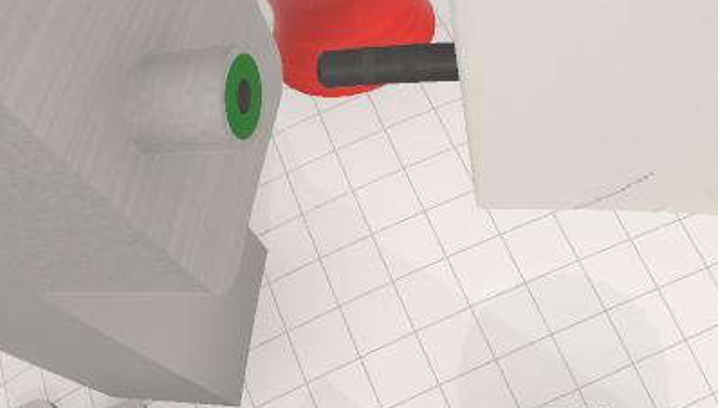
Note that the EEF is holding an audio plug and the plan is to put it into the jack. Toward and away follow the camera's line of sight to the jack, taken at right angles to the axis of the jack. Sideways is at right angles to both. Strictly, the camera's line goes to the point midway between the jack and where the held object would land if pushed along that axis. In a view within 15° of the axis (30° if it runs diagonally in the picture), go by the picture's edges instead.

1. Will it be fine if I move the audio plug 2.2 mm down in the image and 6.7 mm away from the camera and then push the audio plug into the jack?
No. Swing the audio plug's rear end 3.6° down in the image and 2.9° towards the camera, pivoting on its tip. Then make that move, and push it straight in.
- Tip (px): (320, 70)
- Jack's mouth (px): (244, 96)
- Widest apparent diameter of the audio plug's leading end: 26 px
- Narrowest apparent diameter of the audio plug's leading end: 7 px
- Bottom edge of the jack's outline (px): (244, 114)
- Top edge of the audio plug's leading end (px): (319, 57)
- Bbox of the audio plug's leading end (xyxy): [316, 57, 323, 83]
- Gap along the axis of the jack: 10.5 mm
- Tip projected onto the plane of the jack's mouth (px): (214, 76)
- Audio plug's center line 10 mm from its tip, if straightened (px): (431, 69)
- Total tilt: 4.7°
